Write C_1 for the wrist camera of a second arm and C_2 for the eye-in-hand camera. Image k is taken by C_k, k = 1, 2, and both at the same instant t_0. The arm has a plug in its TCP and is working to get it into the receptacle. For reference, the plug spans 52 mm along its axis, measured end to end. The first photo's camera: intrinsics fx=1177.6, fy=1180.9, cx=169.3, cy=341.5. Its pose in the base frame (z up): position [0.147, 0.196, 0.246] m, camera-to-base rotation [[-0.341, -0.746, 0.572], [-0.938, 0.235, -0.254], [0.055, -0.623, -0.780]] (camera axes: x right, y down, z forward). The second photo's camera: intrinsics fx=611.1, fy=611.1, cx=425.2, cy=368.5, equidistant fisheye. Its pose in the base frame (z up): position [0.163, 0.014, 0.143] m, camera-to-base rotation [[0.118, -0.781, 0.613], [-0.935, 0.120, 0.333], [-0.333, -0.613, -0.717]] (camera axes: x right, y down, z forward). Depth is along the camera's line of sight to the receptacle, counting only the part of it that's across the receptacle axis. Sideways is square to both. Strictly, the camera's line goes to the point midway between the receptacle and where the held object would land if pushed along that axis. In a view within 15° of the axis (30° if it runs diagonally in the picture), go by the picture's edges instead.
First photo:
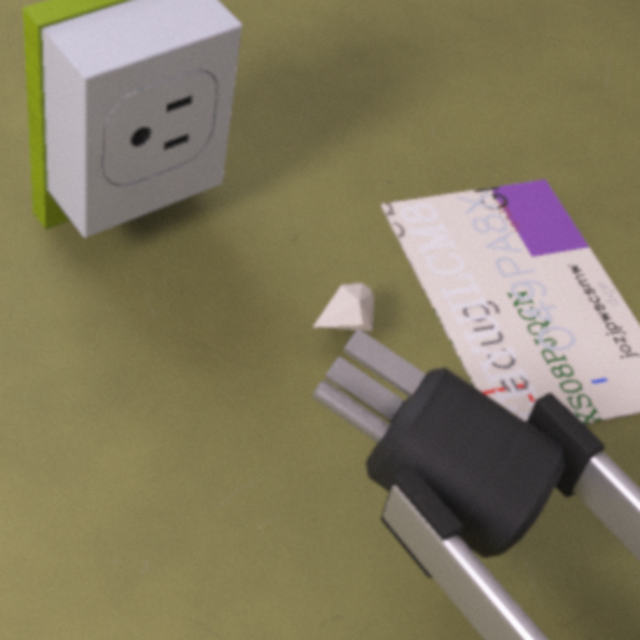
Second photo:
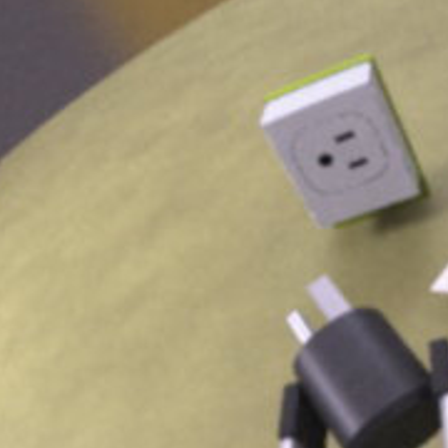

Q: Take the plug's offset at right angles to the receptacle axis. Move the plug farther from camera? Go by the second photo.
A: No

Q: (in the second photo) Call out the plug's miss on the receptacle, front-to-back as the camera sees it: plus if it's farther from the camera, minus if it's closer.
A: +4.9 mm

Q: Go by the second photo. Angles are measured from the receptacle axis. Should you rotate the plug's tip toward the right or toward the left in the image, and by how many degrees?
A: Toward the right, 29°

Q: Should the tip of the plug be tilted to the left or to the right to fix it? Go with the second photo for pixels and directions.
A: The tip should be tilted to the right.
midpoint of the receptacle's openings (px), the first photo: (160, 129)
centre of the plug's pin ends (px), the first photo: (329, 369)
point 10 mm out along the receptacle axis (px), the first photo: (181, 153)
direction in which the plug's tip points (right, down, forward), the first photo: [-0.81, -0.57, 0.13]
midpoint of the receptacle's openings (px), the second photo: (339, 155)
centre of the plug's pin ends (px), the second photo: (310, 305)
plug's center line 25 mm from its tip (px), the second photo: (351, 362)
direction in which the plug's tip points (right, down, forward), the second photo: [-0.54, -0.66, 0.52]
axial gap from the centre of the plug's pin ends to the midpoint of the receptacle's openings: 82.4 mm
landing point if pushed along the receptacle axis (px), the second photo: (326, 164)
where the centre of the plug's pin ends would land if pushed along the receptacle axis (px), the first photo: (139, 143)

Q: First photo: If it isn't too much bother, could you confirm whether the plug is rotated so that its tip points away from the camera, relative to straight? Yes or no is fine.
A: No
